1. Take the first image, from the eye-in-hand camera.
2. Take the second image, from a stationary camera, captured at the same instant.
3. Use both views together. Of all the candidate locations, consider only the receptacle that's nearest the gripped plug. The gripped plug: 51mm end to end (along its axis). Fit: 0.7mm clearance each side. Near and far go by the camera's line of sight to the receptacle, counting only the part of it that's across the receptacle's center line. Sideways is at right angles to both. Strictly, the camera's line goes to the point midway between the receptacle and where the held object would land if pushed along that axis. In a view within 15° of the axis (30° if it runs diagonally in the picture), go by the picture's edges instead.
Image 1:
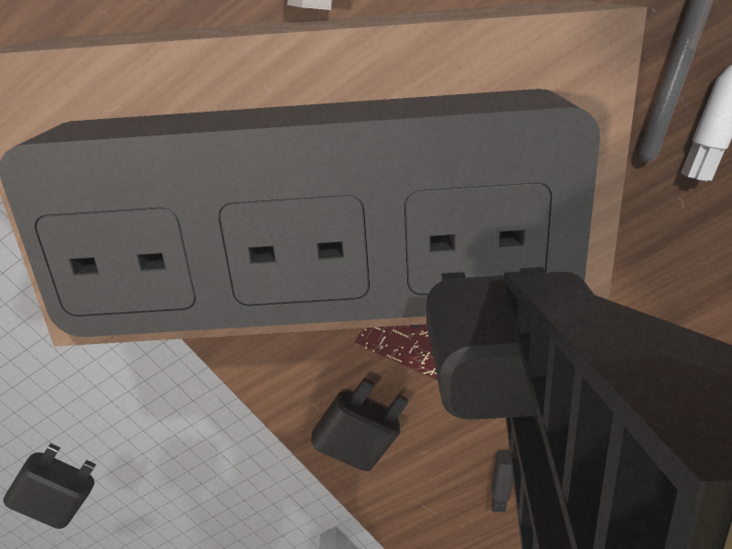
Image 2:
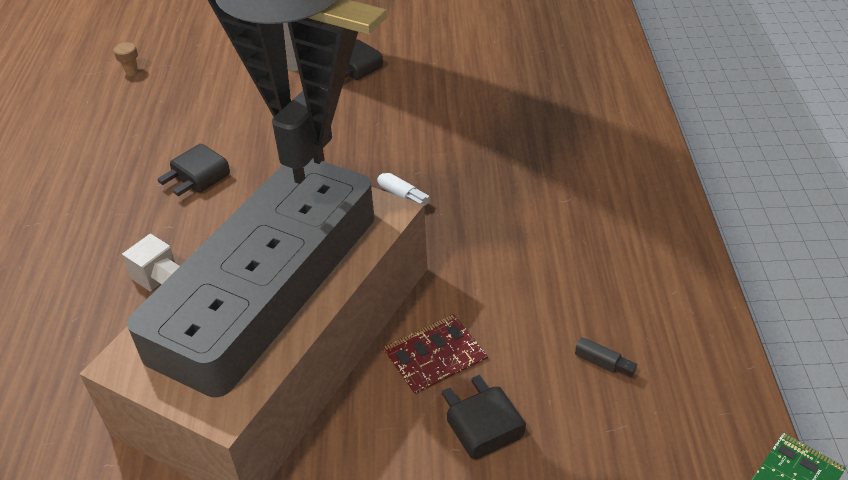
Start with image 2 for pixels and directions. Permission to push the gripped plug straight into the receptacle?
Yes. It's lined up and straight, so guide it straight in.
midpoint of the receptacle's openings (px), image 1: (477, 241)
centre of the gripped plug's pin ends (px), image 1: (491, 275)
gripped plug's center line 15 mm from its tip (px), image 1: (502, 301)
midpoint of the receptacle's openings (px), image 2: (314, 199)
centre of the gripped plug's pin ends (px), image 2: (309, 171)
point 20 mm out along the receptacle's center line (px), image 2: (310, 175)
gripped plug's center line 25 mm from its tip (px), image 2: (304, 140)
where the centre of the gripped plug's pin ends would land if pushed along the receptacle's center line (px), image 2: (314, 199)
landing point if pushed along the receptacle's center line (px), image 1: (476, 241)
